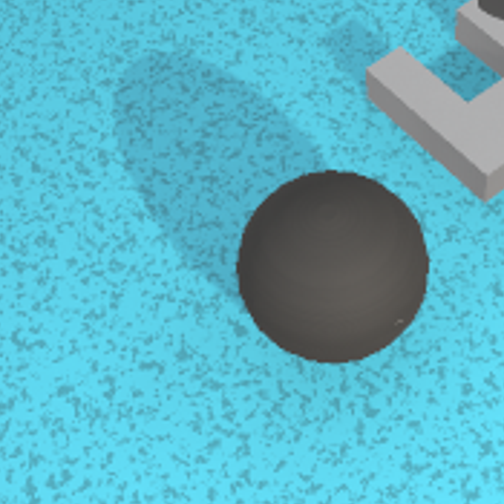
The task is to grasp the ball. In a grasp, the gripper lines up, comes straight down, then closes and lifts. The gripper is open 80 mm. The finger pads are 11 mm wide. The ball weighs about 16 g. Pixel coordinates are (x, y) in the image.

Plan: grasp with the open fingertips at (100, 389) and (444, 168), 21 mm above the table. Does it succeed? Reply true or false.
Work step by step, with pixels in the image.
Way in: clear.
The fingers overlap it by 16 mm from their tips.
Width at the pads: 36 mm
Once gripped, the pads press on it about 10° from head-on.
Weight: about 16 g
Center of mass: (332, 266), 4 mm horizontally from the middle of where it's gripped
The pads can hold that.
Answer: true
